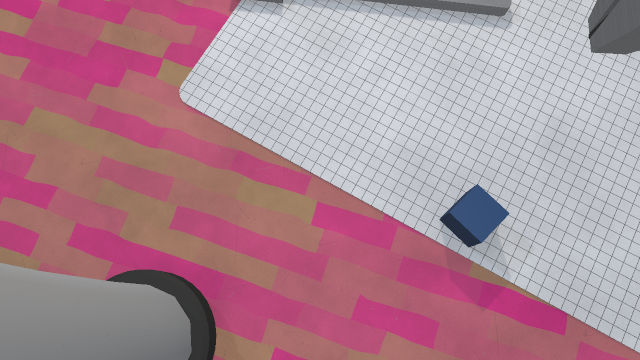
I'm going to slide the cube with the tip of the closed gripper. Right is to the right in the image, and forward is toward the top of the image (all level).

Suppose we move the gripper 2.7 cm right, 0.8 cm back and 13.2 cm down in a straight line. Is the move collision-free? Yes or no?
Yes
